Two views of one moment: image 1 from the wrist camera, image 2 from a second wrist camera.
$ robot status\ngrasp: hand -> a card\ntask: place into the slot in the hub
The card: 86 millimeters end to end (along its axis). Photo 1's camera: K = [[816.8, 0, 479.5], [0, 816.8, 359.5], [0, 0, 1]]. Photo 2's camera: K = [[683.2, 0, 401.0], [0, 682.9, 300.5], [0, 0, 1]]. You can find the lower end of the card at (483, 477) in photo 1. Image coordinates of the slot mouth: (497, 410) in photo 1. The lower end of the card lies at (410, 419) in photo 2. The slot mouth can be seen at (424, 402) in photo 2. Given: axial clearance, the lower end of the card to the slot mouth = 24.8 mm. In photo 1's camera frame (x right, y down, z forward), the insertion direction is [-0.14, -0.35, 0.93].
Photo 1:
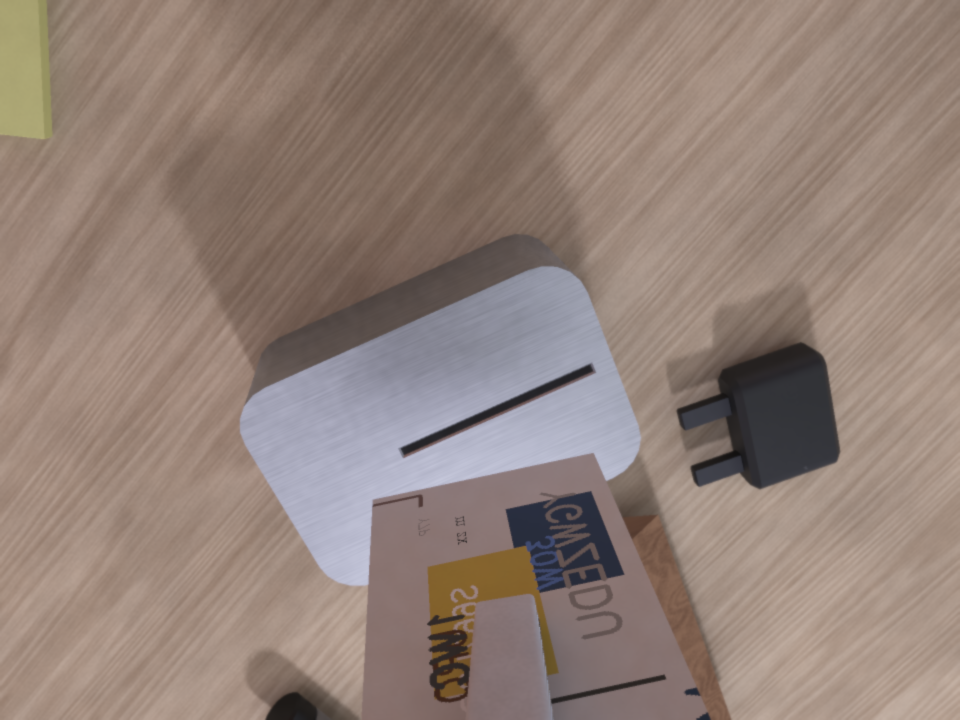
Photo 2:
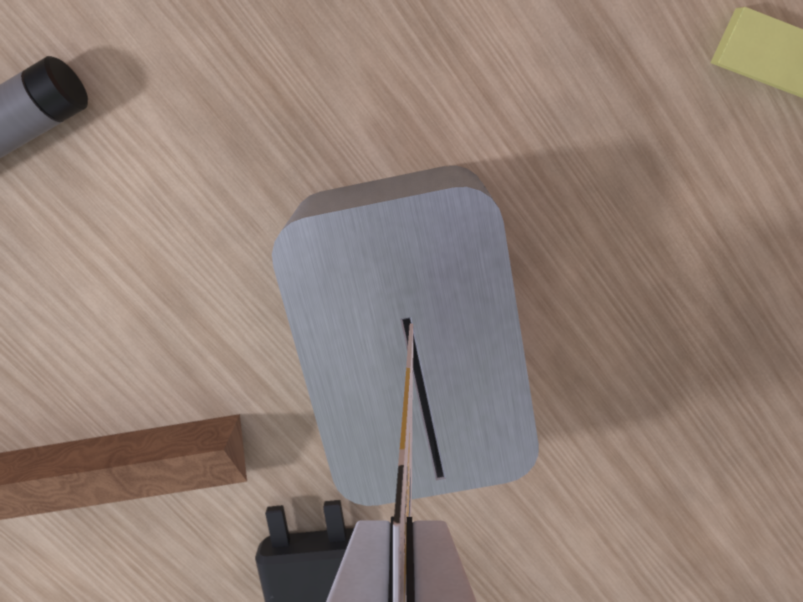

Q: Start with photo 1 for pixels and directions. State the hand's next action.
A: Swing the card's tail end 3 degrees right, pivoting on its tip. Roll it 12 degrees counterclockwise, as seen from its tail end. Move the card 8.6 mm right and 3.6 mm toward the camera. Then push it straight in.
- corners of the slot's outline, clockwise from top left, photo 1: (400, 449), (590, 364), (593, 372), (404, 456)
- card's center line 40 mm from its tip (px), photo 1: (503, 585)
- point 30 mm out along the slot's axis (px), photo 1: (517, 463)
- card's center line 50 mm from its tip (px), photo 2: (404, 534)
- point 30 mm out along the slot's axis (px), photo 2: (427, 456)
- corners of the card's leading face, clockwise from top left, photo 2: (409, 328), (413, 328), (411, 503), (408, 503)
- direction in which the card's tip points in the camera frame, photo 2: [0.04, -0.29, 0.96]
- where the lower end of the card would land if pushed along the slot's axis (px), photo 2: (409, 378)
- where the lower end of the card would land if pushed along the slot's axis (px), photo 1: (470, 432)
